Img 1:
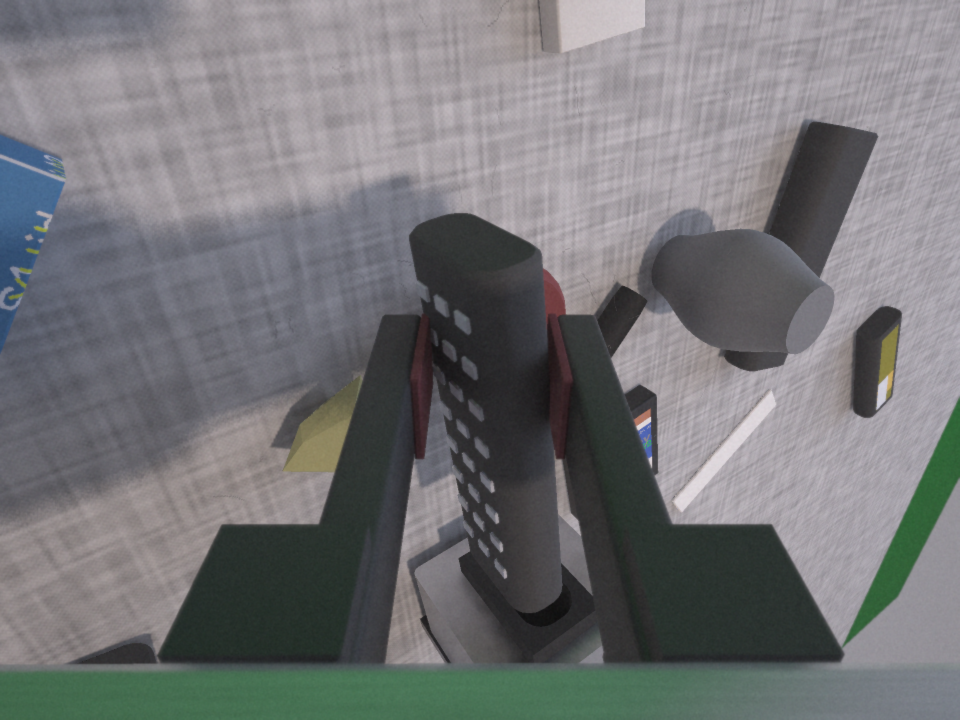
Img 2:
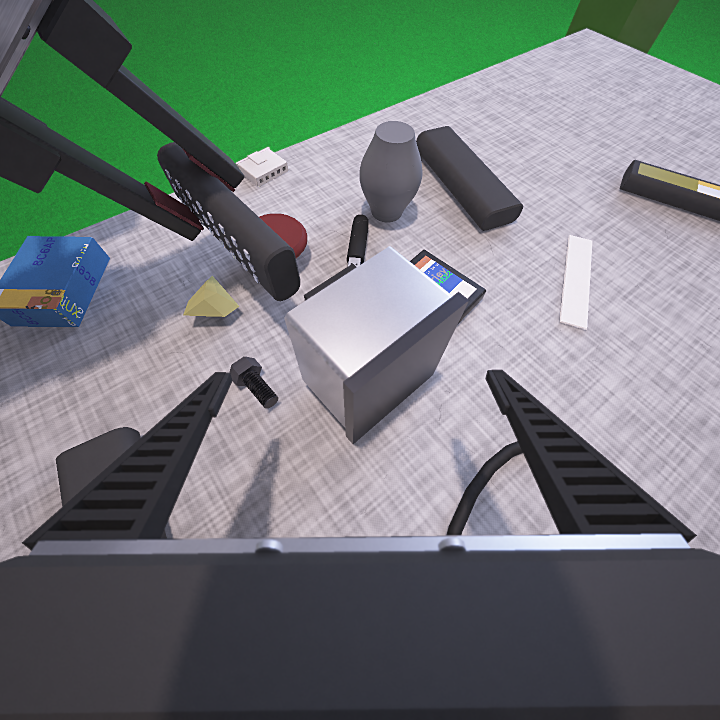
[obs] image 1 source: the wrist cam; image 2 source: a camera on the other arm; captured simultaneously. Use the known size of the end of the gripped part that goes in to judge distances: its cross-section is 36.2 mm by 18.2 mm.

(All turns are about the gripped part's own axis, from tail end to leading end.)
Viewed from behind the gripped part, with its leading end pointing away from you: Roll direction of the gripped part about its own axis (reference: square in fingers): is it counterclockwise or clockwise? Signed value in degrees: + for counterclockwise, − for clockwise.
32

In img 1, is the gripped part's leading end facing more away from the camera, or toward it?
Away

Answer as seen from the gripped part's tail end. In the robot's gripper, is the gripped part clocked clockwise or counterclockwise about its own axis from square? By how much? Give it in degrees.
Counterclockwise, 32 degrees
